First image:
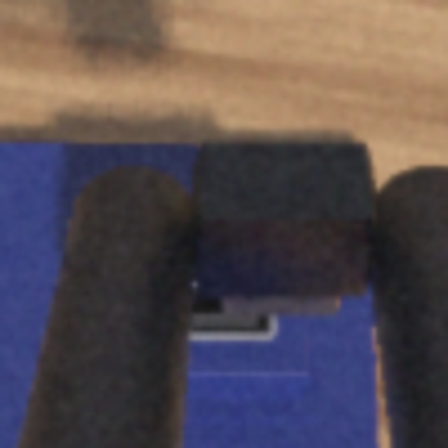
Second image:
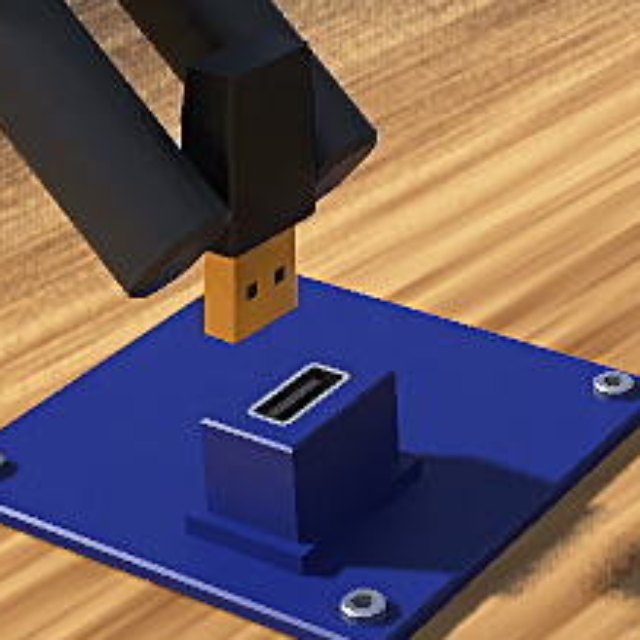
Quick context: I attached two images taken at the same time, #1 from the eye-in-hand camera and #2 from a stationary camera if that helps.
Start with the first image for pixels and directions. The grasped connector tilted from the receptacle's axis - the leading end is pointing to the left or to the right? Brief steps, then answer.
Leading end at (280, 293)
30 mm back along its center line: (284, 194)
If it were straight, that would be at (306, 202)
The difference has a component of 21.8 px to the left
At about 11.49 px/mm, that's 21.8 / 11.49 = 1.9 mm
Its top leans asin(1.9 / 30) = 4° that way, so its leading end points to the right
So: Right
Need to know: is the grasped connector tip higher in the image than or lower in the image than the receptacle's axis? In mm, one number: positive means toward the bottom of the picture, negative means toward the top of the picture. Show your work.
Leading end at (280, 293), receptacle at (214, 309)
Gap along the axis ≈ 12.8 mm
Pushed straight in, it lands at (271, 323)
Its miss has a component of 12.9 px toward the bottom of the picture
Scale that way ≈ 9.38 px/mm
Offset = 12.9 / 9.38 = 1.4 mm
So: 1.4
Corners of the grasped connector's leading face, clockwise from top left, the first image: (222, 271), (337, 271), (338, 316), (222, 316)
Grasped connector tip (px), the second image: (251, 321)
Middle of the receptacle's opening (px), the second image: (299, 394)
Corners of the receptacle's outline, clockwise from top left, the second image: (251, 411), (313, 366), (345, 376), (284, 423)
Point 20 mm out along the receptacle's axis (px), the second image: (289, 247)
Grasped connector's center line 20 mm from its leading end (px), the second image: (249, 166)
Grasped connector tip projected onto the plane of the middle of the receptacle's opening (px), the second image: (257, 414)
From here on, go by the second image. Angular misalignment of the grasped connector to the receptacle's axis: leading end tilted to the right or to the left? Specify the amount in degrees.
Left, 3 degrees
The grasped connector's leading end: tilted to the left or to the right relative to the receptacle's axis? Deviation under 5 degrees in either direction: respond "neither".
neither
